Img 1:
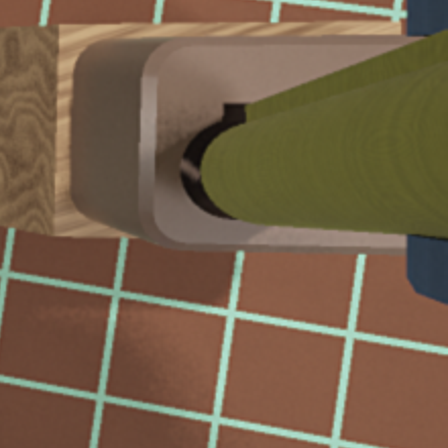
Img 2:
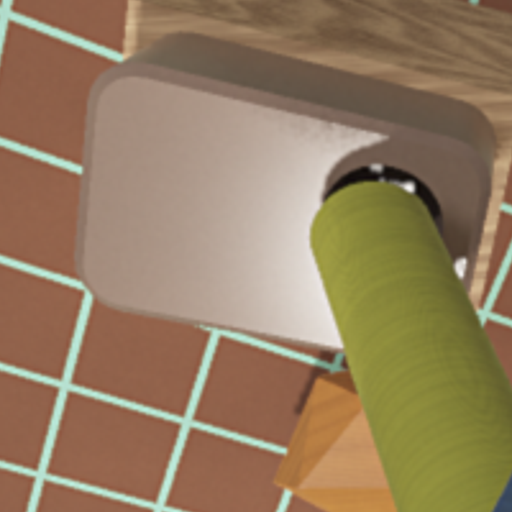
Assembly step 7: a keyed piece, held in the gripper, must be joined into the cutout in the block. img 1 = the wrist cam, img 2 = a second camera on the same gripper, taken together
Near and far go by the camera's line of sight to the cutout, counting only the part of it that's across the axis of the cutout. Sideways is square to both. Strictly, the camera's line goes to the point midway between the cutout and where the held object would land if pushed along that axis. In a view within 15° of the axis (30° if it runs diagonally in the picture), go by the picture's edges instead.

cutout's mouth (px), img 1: (235, 169)
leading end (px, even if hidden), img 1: (263, 173)
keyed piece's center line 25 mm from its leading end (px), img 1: (311, 168)
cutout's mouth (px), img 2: (383, 222)
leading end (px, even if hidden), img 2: (371, 232)
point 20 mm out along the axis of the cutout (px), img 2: (365, 270)
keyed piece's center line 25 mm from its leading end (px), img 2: (412, 334)
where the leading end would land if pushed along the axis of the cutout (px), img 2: (375, 221)
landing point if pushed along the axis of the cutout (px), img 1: (242, 169)
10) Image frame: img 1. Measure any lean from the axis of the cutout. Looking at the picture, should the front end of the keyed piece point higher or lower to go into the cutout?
higher
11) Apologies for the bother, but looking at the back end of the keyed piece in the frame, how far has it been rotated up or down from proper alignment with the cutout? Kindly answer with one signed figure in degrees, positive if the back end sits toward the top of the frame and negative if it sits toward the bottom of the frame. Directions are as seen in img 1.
+4°
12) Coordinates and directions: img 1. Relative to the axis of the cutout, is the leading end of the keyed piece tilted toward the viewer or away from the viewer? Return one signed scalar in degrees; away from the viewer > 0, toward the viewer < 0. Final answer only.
21
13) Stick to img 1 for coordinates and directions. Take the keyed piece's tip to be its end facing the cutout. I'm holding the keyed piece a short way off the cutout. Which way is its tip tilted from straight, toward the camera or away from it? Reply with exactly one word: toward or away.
away
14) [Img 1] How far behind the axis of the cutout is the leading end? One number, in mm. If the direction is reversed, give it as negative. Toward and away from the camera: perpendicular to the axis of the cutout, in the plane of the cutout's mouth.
1.0
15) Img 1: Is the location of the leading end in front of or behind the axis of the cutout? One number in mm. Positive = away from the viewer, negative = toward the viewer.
1.0
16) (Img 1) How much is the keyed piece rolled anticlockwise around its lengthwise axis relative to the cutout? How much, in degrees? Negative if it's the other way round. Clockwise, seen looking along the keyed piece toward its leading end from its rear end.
0
